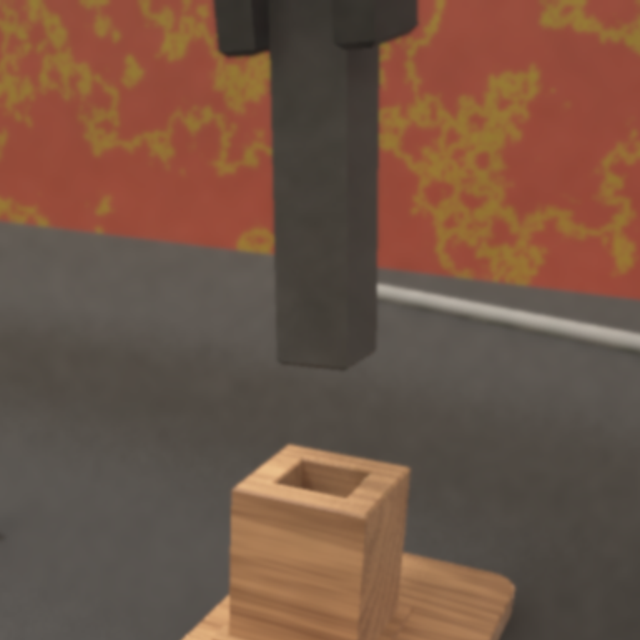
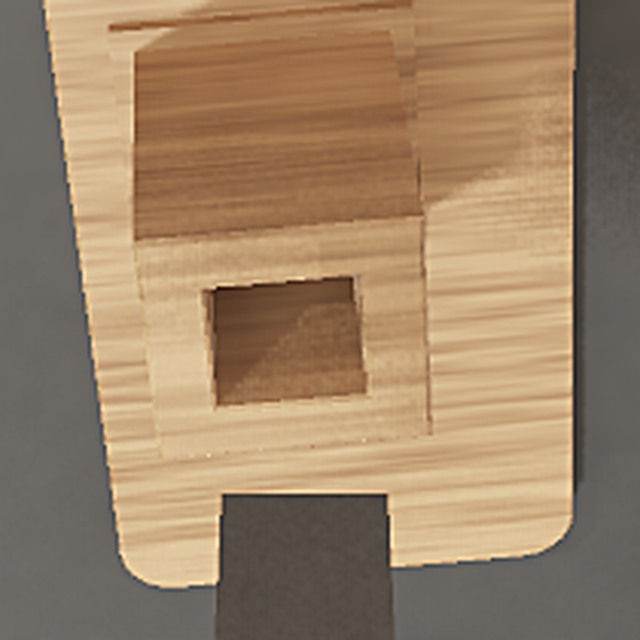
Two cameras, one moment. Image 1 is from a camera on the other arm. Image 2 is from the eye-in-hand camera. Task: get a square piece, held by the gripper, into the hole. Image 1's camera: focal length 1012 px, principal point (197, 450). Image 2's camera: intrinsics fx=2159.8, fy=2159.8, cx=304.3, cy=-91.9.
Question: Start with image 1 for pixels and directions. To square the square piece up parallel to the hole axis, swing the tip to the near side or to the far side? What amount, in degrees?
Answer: 1° to the far side

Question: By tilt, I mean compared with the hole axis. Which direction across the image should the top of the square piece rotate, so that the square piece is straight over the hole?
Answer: Right

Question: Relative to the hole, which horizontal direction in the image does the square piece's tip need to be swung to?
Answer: Left

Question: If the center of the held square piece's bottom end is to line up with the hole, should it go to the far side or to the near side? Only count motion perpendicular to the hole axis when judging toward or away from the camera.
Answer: Far side

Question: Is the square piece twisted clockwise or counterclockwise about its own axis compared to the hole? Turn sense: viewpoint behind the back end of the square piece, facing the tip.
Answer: Clockwise
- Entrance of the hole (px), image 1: (323, 477)
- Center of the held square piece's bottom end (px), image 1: (327, 359)
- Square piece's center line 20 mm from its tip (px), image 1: (326, 219)
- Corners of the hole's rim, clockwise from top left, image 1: (274, 482), (303, 458), (371, 471), (345, 497)
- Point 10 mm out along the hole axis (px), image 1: (326, 415)
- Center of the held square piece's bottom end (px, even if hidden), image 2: (304, 546)
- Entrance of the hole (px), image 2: (287, 344)
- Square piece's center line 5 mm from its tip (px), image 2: (304, 604)
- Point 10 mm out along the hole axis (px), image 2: (295, 439)
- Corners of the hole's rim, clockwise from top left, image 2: (204, 291), (361, 277), (368, 396), (217, 409)
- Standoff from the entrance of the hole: 19 mm
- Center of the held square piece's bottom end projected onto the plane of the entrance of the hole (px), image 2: (288, 356)
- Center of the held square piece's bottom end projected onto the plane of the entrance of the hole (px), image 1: (320, 479)

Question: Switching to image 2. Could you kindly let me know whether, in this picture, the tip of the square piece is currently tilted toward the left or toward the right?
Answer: The tip is tilted toward the right.

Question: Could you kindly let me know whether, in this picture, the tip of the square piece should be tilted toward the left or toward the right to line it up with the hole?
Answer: The tip should be tilted toward the left.
